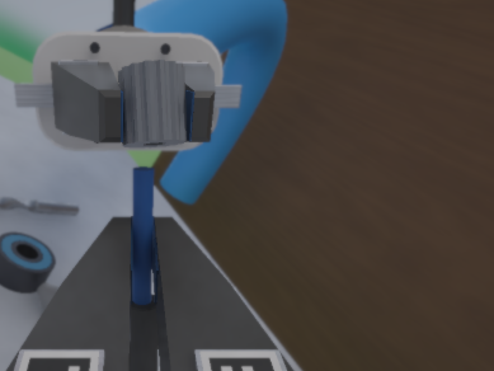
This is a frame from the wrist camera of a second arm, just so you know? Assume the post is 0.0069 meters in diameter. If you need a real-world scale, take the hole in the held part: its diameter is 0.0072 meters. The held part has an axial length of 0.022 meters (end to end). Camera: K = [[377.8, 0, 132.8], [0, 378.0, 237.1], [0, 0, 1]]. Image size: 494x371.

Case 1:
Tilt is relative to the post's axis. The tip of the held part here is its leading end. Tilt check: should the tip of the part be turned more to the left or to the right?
left
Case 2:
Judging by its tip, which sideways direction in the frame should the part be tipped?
Left
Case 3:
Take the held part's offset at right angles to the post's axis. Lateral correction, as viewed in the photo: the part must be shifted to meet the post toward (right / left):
Left
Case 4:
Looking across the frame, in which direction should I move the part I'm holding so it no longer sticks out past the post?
To the left.
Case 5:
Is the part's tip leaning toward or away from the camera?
It's leaning toward the camera.
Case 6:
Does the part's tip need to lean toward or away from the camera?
It needs to lean away from the camera.
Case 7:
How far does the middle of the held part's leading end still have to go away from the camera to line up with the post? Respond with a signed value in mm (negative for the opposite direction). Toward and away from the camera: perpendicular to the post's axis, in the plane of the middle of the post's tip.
-0.7
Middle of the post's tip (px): (143, 168)
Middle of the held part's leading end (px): (154, 144)
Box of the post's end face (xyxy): [132, 166, 154, 170]
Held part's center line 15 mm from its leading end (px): (152, 94)
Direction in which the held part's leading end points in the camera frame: [0.06, 0.99, 0.13]
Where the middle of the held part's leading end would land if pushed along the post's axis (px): (154, 168)
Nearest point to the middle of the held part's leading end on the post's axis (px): (143, 144)
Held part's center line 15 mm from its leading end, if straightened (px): (155, 93)
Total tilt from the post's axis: 15°
